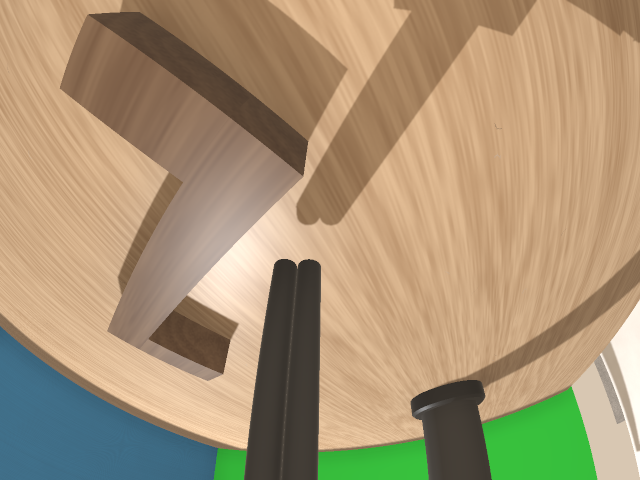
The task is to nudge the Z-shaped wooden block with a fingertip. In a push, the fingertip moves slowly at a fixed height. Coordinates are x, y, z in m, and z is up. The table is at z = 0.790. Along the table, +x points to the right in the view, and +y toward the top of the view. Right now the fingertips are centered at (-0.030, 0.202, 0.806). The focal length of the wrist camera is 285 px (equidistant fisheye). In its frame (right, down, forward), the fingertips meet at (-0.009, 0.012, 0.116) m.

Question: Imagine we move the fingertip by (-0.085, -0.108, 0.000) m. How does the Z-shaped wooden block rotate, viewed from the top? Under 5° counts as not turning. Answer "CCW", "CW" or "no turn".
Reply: CW

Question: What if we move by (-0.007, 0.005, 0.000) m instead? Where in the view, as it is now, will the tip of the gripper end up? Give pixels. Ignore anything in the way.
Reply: (279, 259)
